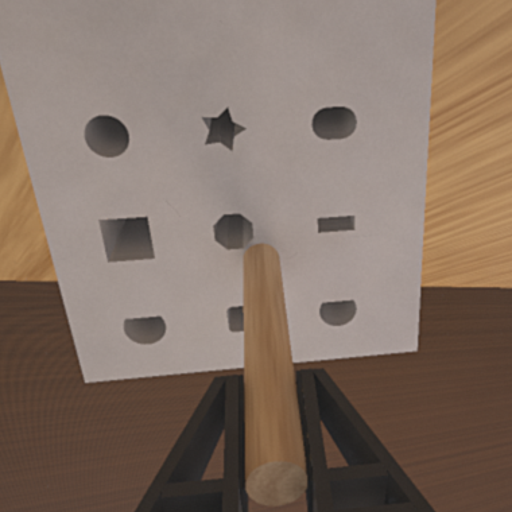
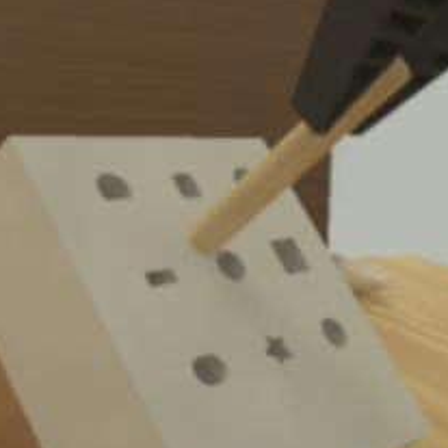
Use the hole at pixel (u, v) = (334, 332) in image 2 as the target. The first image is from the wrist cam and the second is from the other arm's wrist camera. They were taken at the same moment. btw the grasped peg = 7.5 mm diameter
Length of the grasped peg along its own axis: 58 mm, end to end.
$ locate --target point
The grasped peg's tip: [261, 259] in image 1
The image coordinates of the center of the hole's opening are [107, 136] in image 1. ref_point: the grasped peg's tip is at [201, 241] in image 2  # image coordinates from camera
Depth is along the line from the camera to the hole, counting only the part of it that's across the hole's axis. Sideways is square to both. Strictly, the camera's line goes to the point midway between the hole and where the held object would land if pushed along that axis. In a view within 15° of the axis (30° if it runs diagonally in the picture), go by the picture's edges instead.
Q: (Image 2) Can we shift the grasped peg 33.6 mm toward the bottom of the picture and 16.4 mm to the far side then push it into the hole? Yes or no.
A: Yes. It's already straight, so go ahead.
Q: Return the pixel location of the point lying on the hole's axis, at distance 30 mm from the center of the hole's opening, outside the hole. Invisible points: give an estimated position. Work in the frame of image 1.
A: [63, 199]
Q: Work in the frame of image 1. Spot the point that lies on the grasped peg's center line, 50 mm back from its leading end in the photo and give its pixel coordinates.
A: [273, 434]
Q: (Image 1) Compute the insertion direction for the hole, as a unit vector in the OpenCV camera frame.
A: [-0.12, -0.46, 0.88]
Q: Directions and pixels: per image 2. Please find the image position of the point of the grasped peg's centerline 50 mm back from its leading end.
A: [364, 91]
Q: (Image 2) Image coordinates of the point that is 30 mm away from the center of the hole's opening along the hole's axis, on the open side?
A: [429, 261]
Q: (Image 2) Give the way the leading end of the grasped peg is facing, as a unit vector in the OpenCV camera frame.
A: [-0.68, 0.55, 0.48]
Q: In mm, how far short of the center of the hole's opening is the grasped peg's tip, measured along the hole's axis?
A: 0.2 mm
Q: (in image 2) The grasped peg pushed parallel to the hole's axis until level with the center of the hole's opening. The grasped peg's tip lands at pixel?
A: [201, 241]
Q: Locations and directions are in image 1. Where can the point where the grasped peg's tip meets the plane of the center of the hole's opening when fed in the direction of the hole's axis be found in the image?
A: [261, 259]
